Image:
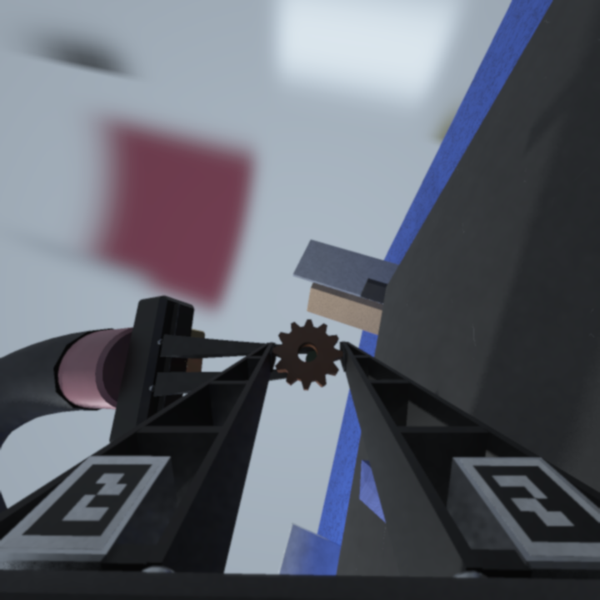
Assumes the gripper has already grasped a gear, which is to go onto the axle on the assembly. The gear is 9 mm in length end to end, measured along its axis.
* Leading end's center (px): (307, 355)
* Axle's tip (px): (313, 359)
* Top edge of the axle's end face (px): (313, 350)
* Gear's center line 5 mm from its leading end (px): (307, 353)
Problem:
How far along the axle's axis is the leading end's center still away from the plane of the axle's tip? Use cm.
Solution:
Can't tell exactly from nearly end-on: about 0.00 to 0.70 cm. A side view would help.
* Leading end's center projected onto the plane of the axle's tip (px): (307, 355)
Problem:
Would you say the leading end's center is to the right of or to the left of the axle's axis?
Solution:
Left
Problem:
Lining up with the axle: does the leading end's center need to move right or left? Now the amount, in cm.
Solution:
Right, 0.36 cm
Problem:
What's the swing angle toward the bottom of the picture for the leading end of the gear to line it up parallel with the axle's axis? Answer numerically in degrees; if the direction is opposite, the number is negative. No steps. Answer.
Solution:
-8
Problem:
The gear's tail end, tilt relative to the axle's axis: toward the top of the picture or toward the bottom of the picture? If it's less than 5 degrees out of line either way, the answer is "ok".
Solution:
Up
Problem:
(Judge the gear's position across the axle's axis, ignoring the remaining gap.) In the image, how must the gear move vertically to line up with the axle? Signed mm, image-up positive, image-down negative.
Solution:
-2.0 mm
